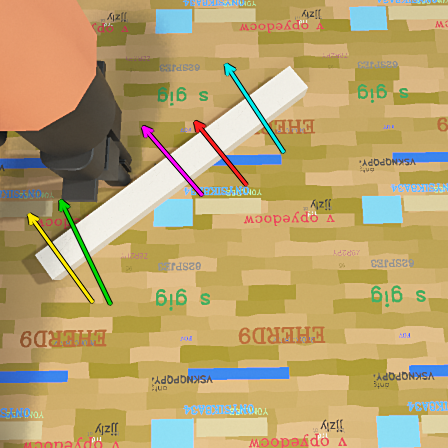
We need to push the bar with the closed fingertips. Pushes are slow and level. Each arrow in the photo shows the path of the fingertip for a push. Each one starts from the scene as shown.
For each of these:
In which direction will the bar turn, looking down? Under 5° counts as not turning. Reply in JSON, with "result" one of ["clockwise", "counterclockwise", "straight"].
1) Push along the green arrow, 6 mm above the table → {"result": "clockwise"}
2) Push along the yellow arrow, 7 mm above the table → {"result": "clockwise"}
